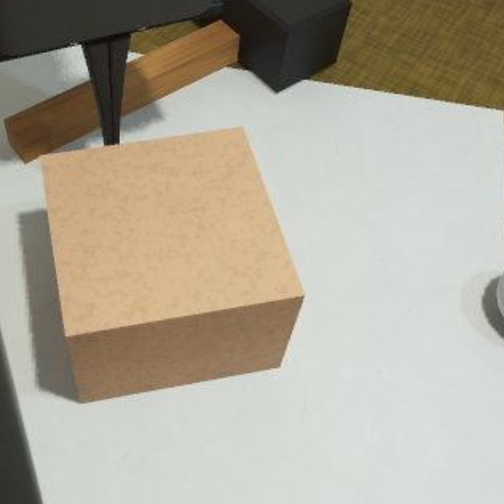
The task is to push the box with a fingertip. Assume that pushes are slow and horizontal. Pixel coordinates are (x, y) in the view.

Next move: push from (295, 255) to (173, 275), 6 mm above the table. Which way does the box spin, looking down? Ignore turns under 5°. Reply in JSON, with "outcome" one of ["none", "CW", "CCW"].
{"outcome": "CCW"}
